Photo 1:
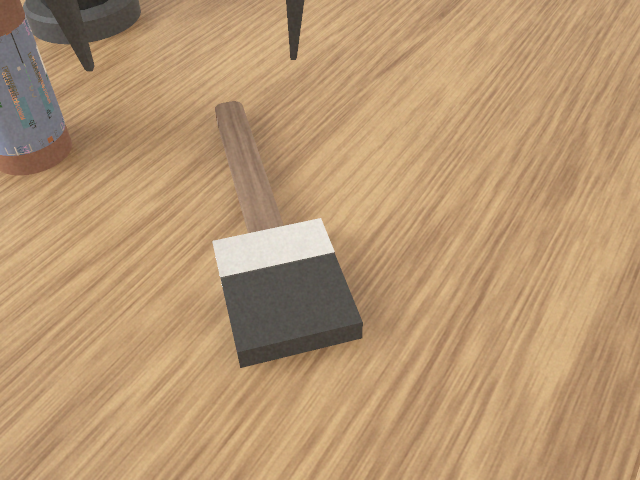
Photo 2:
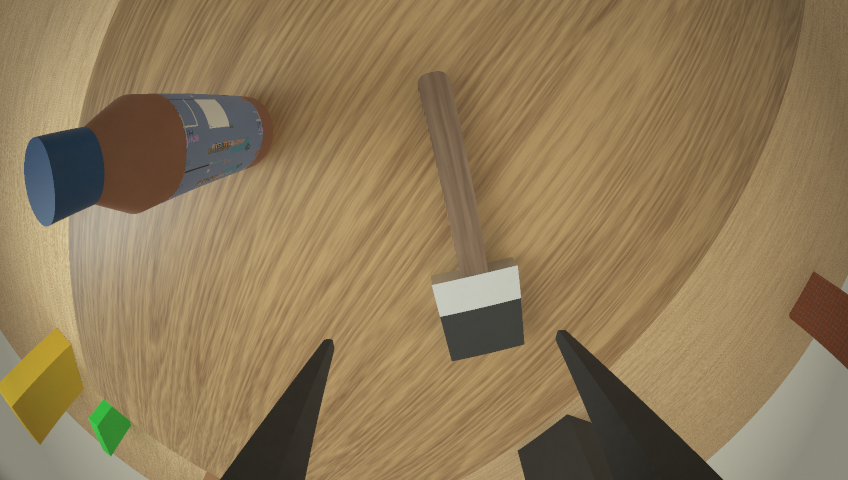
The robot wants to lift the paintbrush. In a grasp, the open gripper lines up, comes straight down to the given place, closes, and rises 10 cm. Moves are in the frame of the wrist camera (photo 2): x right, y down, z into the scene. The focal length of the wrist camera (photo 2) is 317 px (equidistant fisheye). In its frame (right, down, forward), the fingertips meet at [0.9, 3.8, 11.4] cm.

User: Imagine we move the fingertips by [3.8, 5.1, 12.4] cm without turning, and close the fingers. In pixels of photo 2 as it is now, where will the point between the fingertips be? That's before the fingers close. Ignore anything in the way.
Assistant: [483, 353]

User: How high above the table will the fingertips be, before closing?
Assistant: 0.4 cm

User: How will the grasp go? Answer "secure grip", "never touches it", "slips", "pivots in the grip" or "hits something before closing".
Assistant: slips
